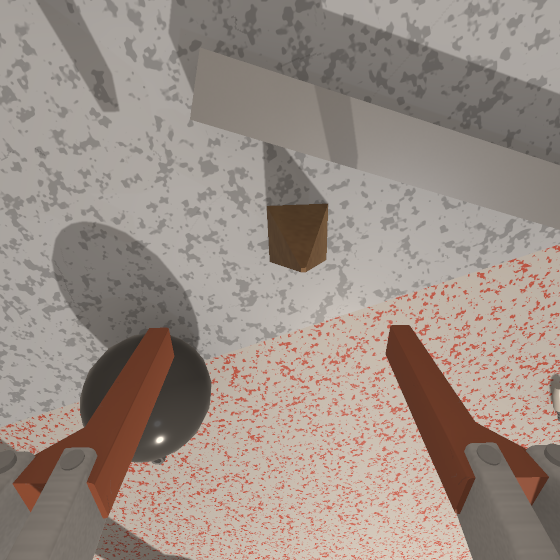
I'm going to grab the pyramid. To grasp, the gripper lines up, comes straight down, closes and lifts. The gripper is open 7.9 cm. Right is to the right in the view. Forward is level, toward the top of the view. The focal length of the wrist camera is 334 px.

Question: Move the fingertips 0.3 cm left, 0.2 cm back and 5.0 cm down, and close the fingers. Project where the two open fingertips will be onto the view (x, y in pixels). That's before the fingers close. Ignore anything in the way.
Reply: [193, 282] and [351, 280]

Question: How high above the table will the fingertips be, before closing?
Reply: 1.8 cm

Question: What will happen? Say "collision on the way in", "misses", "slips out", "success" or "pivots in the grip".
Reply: misses
